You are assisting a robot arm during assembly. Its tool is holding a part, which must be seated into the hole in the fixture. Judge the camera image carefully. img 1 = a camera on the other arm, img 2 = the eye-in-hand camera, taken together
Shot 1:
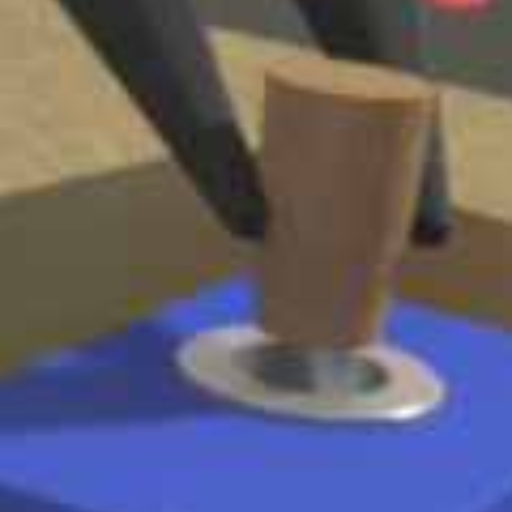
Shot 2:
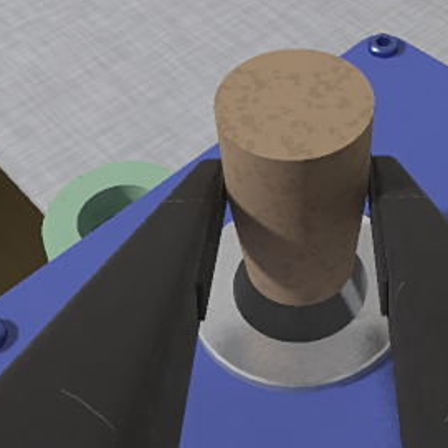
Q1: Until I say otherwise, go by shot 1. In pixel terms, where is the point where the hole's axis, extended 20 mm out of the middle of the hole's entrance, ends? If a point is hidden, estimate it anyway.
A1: [331, 219]

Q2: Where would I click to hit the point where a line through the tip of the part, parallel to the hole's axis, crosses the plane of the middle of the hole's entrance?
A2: [311, 368]

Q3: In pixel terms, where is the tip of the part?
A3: [316, 329]

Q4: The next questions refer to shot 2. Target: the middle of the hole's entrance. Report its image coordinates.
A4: [300, 283]

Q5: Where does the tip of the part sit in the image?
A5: [300, 259]

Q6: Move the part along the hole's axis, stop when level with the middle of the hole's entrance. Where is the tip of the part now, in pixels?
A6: [301, 281]

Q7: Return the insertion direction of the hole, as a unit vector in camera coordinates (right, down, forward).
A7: [0.00, 0.79, 0.61]

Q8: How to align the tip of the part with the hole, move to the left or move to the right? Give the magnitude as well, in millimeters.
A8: 0.1 mm left

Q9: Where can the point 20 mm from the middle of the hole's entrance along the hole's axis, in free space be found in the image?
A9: [297, 197]

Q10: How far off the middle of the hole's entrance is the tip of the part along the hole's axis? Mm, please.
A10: 5.3 mm

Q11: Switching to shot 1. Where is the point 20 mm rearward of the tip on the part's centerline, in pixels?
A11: [337, 180]

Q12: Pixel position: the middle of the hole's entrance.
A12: [311, 367]

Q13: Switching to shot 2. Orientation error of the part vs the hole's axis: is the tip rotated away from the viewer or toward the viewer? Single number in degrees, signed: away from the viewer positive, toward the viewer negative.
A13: 0

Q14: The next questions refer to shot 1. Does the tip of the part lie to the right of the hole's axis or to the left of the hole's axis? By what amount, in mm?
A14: 0.0 mm
